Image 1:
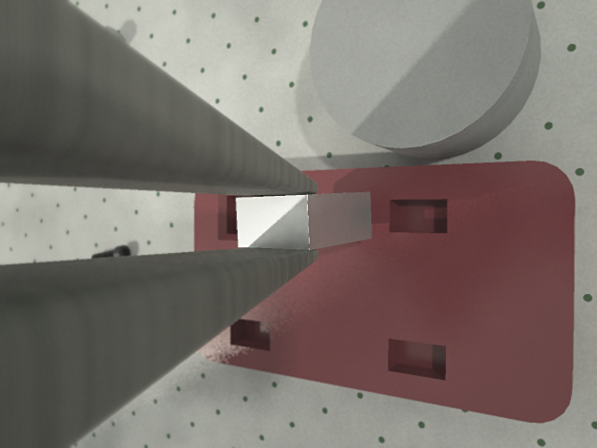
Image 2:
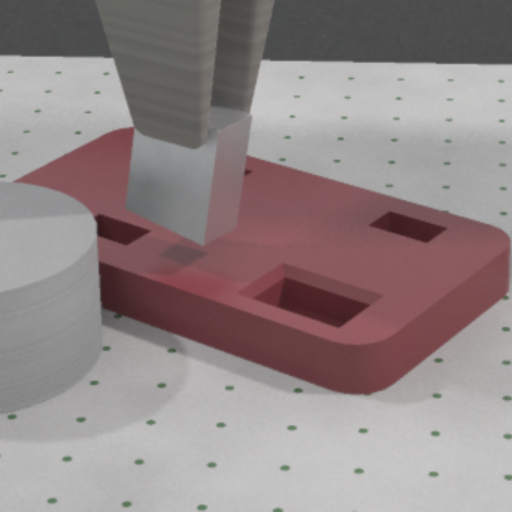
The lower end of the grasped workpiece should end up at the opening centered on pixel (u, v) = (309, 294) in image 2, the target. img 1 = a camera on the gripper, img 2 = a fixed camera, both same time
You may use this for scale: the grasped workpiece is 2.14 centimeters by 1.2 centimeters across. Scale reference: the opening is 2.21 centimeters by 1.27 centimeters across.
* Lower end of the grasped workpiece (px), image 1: (336, 215)
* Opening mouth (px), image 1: (250, 214)
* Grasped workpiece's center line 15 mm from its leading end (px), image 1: (302, 219)
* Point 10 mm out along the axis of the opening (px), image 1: (231, 214)
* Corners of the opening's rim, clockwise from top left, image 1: (222, 195), (280, 194), (279, 235), (222, 234)
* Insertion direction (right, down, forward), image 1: [0.50, 0.00, 0.87]
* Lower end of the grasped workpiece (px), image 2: (180, 218)
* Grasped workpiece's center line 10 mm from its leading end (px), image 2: (186, 177)
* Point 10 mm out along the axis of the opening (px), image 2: (309, 251)
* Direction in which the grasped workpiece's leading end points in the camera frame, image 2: [-0.13, 0.93, 0.35]
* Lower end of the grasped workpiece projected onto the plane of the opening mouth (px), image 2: (181, 252)
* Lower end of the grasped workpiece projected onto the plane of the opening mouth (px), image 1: (348, 215)

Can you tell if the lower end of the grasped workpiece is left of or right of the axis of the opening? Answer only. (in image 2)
Left

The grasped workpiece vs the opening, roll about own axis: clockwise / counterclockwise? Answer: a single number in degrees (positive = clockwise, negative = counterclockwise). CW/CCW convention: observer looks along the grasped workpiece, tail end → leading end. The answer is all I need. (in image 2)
-1

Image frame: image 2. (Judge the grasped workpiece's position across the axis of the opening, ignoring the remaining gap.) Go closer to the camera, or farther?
Closer.

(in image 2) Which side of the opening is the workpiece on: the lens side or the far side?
the far side

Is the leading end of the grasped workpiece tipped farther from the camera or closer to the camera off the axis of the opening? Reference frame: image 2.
Farther

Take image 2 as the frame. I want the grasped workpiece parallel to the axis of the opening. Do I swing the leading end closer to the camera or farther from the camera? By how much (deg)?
2° closer

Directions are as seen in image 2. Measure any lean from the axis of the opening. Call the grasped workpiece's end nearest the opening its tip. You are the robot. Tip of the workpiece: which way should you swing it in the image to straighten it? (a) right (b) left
a

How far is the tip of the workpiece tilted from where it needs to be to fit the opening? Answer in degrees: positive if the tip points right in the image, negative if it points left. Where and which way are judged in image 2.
-9°
